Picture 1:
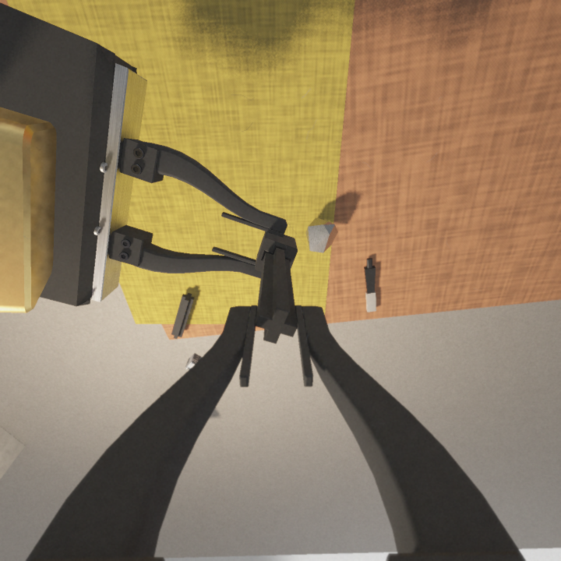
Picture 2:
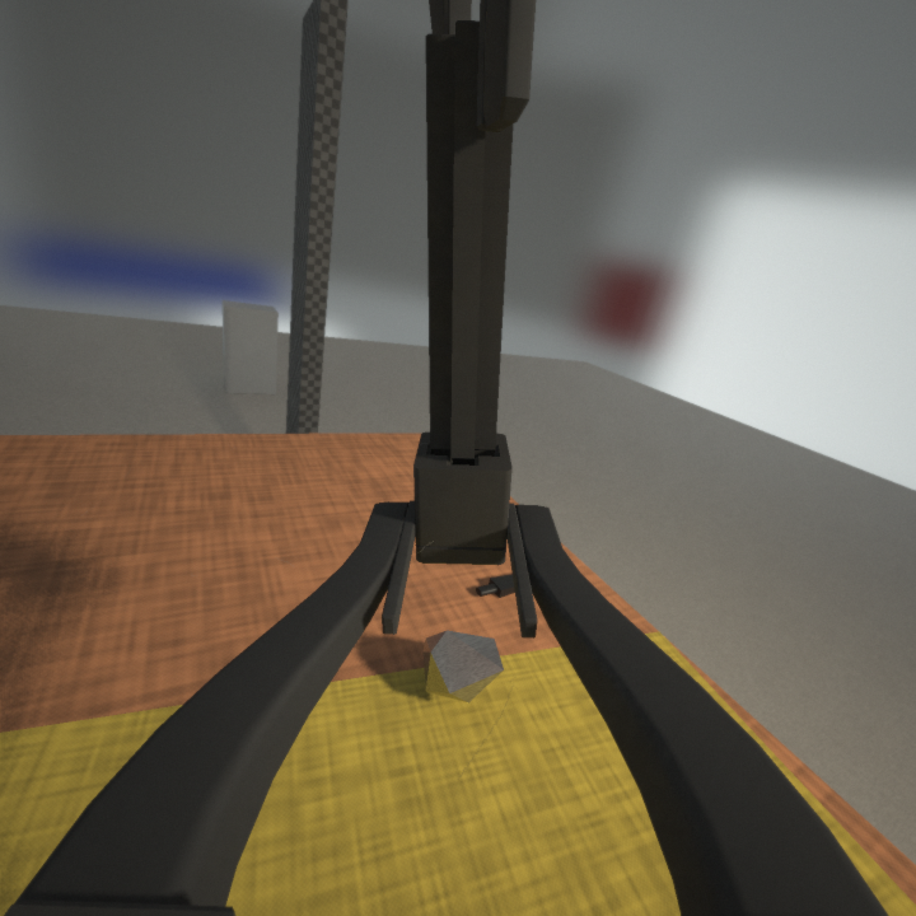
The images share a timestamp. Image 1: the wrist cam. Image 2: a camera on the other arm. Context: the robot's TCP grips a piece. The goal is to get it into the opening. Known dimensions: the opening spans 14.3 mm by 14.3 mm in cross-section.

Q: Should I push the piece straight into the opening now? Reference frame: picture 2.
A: Yes. It's lined up and straight, so push it straight in.
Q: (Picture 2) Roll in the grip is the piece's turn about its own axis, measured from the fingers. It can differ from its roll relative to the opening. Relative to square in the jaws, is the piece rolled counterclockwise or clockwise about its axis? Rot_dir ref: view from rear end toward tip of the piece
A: clockwise
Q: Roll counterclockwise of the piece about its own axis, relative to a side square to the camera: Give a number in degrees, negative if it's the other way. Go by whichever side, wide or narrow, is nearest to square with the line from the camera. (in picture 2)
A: 0
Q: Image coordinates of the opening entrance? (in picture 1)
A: (275, 259)
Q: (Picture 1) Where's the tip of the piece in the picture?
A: (276, 259)
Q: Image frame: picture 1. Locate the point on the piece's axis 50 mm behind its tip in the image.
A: (276, 300)
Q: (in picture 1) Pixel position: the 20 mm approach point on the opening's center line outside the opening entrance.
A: (275, 272)
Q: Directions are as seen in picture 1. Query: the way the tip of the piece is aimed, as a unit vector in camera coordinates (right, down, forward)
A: [-0.02, -0.40, 0.92]
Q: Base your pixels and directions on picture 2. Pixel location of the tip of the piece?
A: (462, 446)
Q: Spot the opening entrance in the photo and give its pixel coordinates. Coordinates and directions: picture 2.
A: (463, 449)
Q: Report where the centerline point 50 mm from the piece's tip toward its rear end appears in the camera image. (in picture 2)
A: (468, 181)
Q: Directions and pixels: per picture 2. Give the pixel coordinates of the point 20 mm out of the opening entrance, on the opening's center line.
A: (465, 358)
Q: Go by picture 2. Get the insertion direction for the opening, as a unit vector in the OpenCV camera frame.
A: [-0.02, 0.91, 0.42]
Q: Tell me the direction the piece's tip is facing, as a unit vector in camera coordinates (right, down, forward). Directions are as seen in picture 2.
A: [-0.02, 0.91, 0.42]
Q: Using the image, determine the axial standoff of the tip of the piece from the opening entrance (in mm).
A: 0.8 mm
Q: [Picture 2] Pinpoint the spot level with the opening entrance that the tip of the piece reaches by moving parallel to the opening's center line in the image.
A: (462, 449)
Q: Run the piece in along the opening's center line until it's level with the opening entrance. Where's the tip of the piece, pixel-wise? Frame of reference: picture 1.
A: (276, 259)
